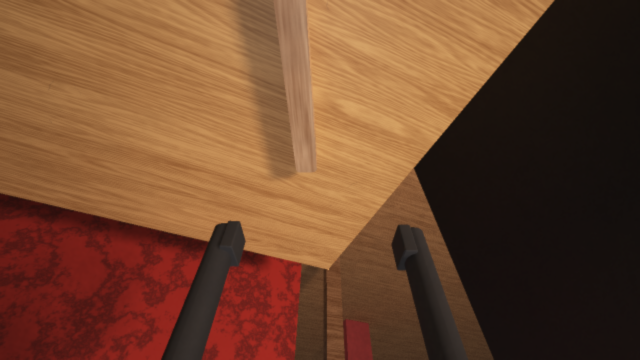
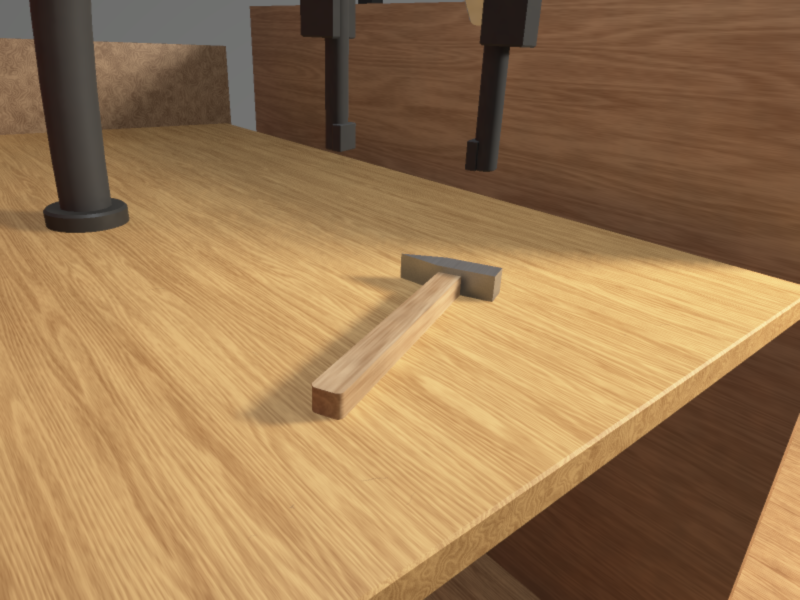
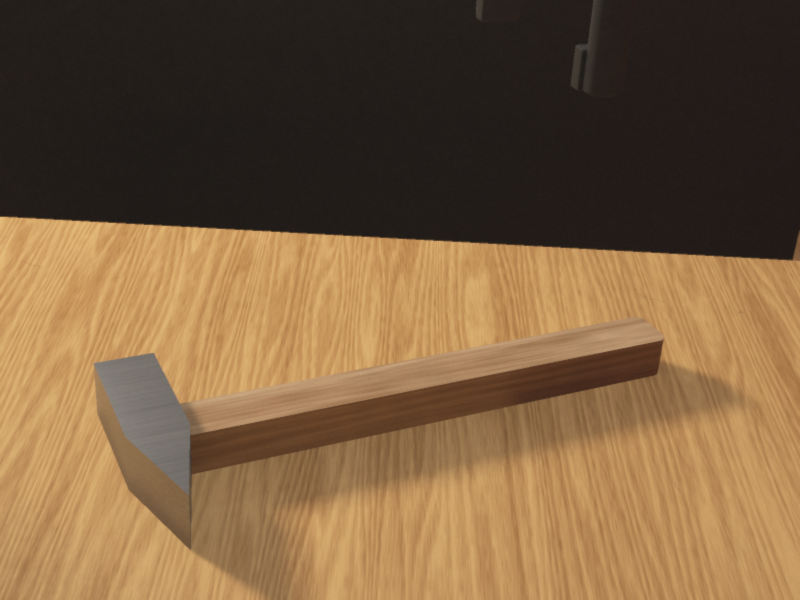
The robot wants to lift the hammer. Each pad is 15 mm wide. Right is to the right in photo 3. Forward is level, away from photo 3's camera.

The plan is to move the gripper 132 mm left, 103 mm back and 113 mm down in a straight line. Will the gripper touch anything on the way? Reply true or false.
false
